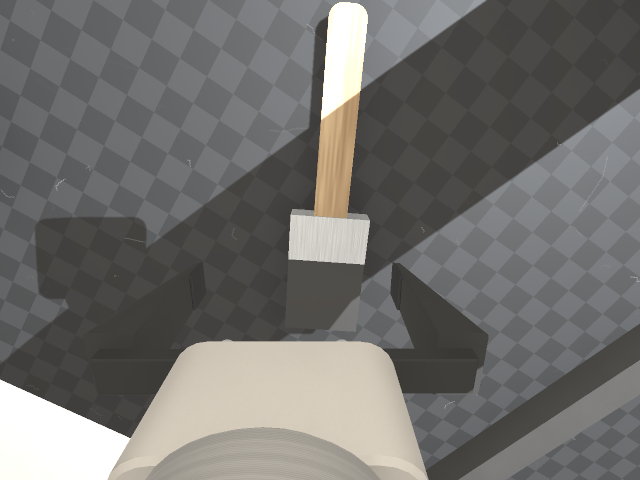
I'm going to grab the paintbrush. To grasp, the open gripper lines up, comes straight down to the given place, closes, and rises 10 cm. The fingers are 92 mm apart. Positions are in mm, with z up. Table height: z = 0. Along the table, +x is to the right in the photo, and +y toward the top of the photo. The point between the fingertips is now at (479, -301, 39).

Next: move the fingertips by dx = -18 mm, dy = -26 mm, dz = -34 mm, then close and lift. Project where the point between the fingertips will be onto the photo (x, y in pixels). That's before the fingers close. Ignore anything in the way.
(272, 294)

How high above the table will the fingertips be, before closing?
6 mm

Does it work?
No.

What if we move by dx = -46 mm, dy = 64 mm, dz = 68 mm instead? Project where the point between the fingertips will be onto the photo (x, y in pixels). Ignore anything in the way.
(99, 164)

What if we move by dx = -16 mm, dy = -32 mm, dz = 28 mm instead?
(259, 369)

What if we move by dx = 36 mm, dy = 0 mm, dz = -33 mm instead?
(363, 254)
